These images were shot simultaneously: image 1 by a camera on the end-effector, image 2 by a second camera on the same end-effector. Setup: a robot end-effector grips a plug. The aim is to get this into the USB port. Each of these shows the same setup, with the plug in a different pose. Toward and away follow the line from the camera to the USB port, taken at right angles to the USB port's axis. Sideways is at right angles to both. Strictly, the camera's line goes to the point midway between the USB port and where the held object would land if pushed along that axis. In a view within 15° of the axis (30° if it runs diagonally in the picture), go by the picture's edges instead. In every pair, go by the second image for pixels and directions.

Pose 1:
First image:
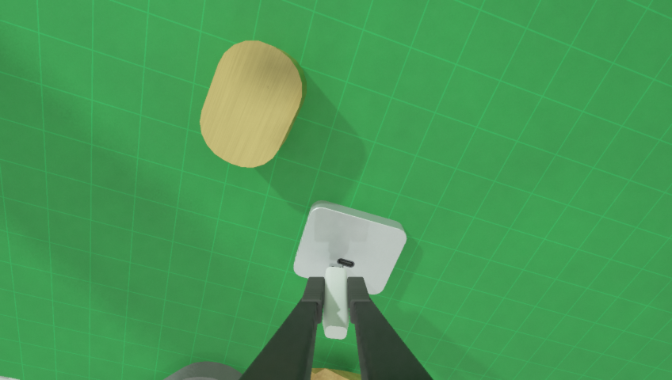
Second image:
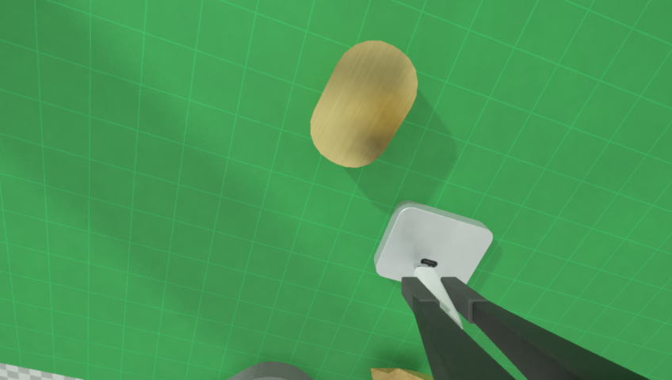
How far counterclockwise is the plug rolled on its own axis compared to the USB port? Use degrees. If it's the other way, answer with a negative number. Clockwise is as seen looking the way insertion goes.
11
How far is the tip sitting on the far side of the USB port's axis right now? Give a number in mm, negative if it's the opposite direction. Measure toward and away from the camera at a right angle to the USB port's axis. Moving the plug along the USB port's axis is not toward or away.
-2.7
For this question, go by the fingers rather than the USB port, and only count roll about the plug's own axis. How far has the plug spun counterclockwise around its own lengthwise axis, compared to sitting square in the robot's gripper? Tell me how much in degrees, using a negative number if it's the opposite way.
-7
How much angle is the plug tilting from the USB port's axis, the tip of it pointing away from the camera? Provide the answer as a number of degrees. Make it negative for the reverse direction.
2
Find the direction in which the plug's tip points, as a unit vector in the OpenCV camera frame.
[0.00, -0.34, 0.94]

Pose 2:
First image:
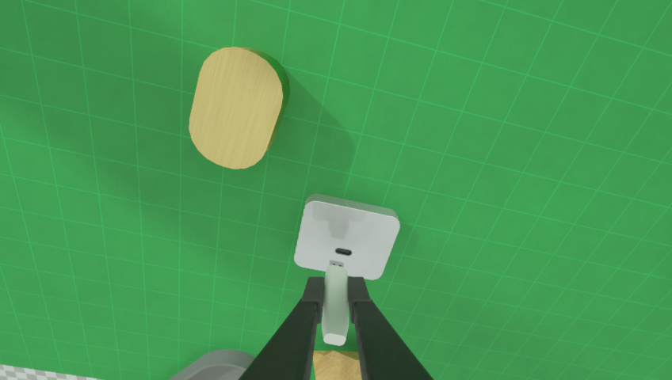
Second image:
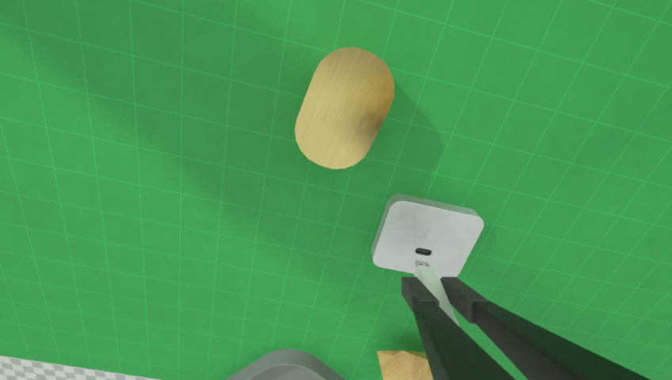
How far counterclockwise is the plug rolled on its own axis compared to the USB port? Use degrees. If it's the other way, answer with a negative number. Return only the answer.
-2
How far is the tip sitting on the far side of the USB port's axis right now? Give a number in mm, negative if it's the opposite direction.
-2.4
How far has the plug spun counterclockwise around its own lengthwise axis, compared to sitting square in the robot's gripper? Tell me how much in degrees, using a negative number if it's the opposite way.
-15
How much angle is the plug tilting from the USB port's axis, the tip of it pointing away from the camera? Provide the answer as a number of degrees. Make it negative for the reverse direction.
-1
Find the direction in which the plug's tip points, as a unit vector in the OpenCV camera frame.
[0.02, -0.45, 0.89]

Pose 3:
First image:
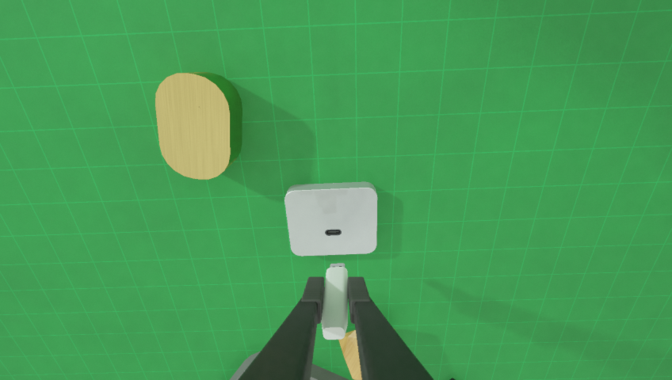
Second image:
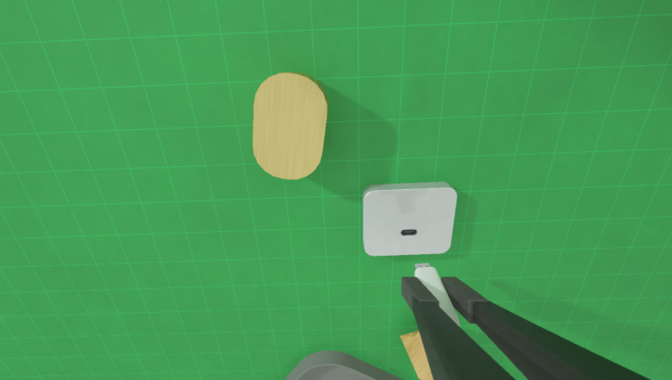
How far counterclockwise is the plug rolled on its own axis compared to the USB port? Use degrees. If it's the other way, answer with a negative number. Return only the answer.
3
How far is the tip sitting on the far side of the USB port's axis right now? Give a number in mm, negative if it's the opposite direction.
6.9
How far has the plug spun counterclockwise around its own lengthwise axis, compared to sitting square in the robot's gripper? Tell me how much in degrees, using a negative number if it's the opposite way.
5
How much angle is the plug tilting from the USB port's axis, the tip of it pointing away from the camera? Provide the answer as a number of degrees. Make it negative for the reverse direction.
3
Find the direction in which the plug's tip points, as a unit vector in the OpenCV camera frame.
[0.04, -0.35, 0.93]
